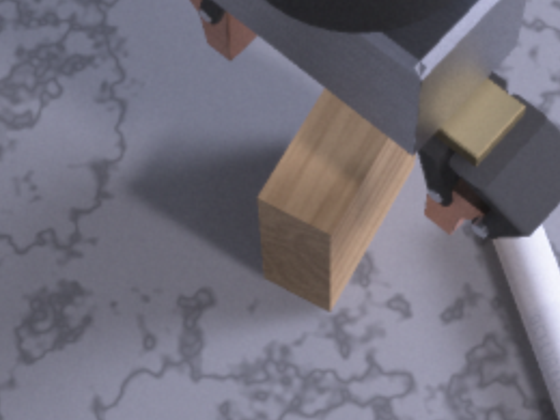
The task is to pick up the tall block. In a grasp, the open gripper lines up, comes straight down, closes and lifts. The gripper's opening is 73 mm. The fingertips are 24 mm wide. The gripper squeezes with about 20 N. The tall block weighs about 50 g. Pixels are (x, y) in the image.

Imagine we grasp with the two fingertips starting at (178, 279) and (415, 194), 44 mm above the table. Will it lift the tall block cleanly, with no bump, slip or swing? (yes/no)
no
